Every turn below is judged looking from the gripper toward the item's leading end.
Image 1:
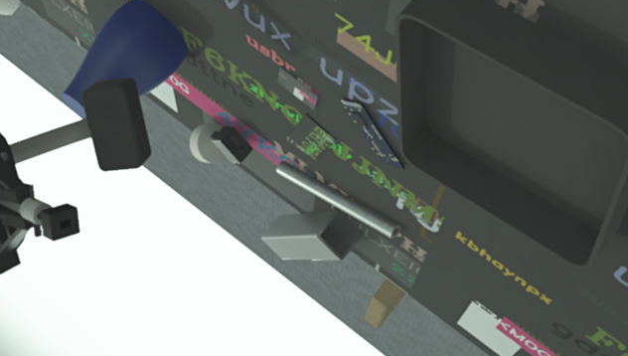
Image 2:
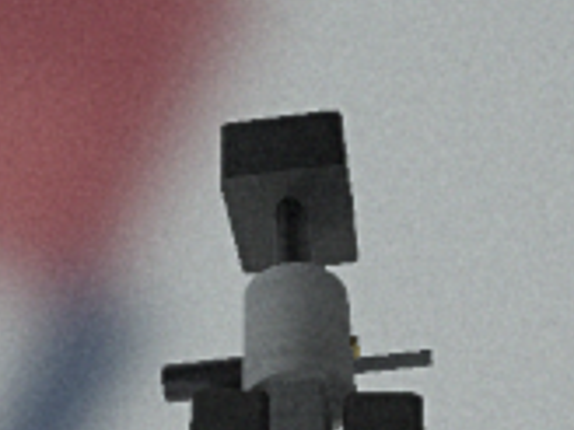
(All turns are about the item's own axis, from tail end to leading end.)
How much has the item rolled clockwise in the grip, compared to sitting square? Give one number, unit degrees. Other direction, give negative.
-8

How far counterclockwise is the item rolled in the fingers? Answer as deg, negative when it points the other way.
8
